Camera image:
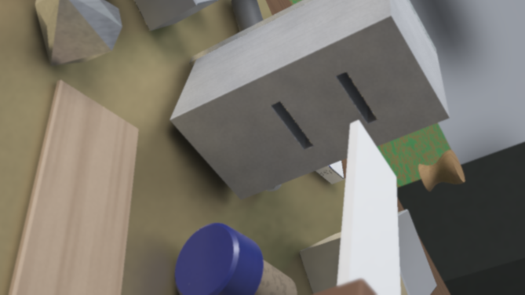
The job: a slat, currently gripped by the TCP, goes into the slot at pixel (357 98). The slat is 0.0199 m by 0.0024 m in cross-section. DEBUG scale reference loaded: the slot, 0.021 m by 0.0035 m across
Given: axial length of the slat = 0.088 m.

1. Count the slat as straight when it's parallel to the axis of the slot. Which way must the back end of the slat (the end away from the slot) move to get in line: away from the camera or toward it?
Away from the camera
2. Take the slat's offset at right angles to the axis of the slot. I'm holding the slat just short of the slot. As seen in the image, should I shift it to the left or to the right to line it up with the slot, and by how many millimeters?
To the left, 4.6 mm
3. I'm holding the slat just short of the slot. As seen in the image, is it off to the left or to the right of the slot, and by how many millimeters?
To the right, 4.6 mm
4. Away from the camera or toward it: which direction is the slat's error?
Toward the camera.
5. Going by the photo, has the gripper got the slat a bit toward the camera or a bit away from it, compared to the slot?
A bit toward the camera, 9.7 mm.
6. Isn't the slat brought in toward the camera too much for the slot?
Yes
